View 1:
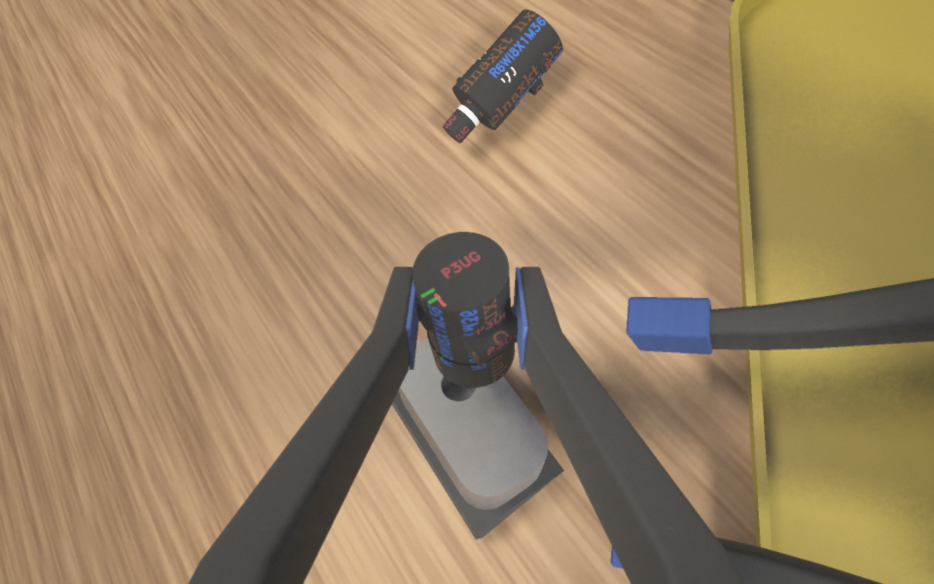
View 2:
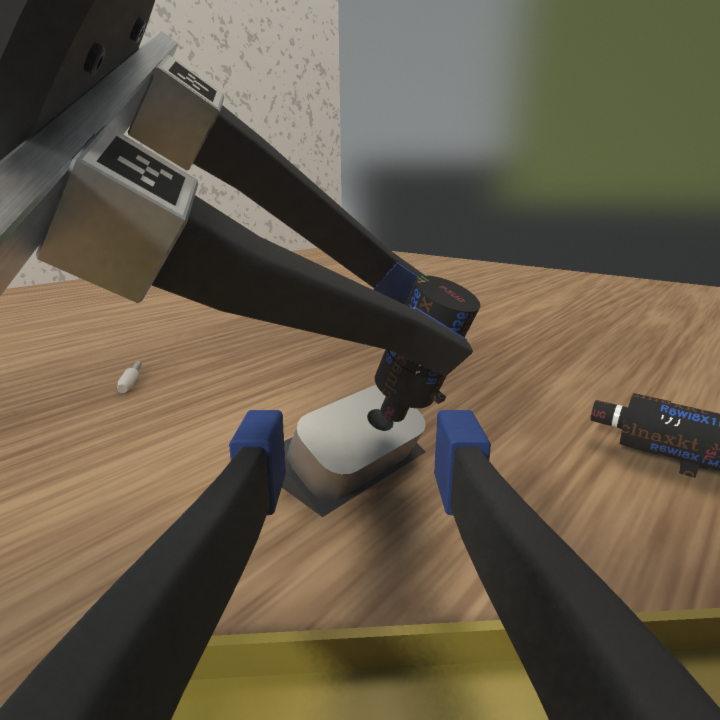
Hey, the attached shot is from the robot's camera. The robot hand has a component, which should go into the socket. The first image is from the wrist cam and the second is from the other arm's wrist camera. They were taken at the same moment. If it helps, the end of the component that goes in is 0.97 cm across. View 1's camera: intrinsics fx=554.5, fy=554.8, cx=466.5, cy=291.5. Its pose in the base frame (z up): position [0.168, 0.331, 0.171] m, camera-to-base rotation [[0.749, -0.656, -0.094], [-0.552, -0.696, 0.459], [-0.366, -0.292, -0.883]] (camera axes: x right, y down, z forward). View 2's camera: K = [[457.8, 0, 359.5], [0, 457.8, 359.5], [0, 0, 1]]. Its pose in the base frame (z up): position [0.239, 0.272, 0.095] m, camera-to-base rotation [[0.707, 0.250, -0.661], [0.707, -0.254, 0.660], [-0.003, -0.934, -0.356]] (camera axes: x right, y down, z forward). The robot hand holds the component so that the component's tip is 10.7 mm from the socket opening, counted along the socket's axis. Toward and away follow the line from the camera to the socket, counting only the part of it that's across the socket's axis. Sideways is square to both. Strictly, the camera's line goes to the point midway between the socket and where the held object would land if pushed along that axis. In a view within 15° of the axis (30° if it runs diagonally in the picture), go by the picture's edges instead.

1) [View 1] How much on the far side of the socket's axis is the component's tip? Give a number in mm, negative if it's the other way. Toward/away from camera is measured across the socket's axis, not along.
0

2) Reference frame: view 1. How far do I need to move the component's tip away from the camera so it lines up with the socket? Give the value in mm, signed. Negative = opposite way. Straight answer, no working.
0

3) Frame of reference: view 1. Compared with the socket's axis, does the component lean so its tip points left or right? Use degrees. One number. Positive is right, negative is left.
5.2

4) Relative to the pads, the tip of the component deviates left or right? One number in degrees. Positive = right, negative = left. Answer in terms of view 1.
5.2
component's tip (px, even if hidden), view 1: (477, 370)
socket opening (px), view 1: (458, 384)
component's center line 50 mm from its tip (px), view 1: (461, 274)
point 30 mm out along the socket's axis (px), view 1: (457, 339)
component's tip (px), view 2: (392, 413)
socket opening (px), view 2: (380, 419)
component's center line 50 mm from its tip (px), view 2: (445, 298)
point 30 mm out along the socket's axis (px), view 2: (408, 365)
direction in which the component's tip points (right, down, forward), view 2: [-0.30, 0.79, 0.54]
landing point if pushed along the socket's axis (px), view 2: (382, 431)
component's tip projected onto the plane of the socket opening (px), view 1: (477, 385)
